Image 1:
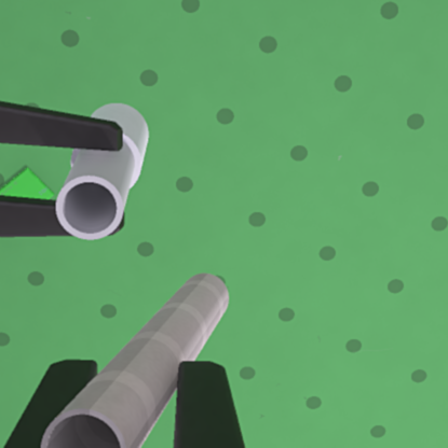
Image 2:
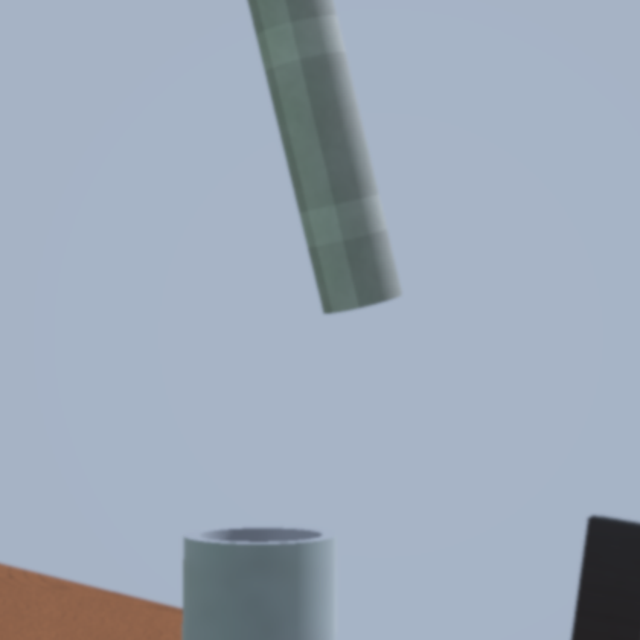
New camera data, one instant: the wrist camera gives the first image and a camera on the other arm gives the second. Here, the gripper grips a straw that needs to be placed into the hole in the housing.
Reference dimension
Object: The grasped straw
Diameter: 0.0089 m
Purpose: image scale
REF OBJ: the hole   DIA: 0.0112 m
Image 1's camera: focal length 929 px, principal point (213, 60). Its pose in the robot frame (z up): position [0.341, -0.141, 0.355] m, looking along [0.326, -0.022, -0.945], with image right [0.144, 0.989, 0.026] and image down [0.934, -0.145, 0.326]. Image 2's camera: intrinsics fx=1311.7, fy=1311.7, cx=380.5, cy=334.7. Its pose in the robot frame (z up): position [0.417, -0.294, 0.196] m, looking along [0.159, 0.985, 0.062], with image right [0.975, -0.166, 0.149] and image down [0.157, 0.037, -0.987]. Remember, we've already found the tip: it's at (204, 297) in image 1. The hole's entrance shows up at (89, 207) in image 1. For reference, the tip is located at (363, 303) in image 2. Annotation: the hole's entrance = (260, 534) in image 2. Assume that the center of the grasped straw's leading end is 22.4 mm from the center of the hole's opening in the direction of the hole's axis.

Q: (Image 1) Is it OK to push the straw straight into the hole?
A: Not yet. Swing the straw's rear end 11 degrees to the right and 12 degrees further from the camera, pivoting on its tip. Move the straw 24.9 mm to the left and 4.9 mm nearer to the camera. Then slide it straight in.
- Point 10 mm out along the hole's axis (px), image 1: (83, 225)
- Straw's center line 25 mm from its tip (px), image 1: (180, 328)
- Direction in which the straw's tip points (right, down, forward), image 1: [0.14, 0.06, 0.99]
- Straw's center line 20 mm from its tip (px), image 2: (319, 122)
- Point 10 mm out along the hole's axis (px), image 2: (261, 423)
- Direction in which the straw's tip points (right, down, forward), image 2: [0.23, 0.97, 0.12]
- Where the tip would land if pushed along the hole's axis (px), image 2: (361, 510)
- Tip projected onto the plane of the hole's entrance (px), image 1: (205, 250)
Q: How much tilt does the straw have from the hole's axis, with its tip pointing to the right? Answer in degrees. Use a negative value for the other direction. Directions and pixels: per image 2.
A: 14
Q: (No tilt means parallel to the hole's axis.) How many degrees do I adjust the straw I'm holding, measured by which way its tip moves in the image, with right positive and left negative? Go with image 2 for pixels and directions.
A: -14°
